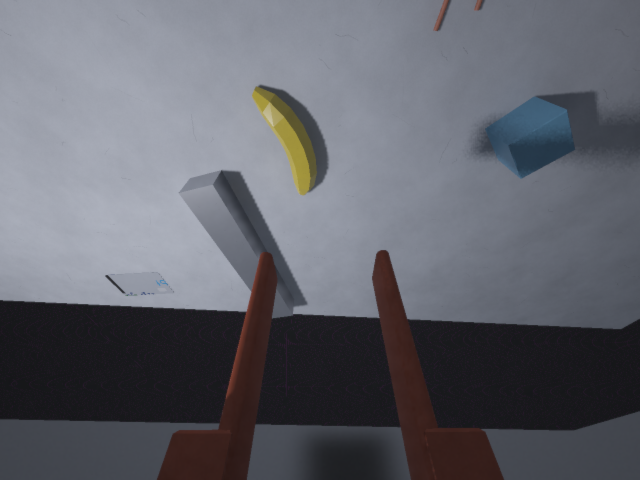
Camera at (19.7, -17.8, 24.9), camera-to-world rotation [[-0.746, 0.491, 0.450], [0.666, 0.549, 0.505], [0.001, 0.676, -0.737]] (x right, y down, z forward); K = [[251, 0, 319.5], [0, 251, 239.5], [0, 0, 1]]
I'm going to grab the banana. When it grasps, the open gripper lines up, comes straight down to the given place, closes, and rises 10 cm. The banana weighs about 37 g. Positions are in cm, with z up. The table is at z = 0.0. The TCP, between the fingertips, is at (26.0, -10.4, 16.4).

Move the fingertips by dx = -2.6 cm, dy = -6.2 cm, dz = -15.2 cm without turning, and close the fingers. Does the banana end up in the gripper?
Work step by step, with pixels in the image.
Open fingertips: (263, 67) and (327, 65)
Their height above the table: 1.2 cm
Way in: clear.
Between the pads: nothing. They close 0.8 cm to the side of it.
Answer: No
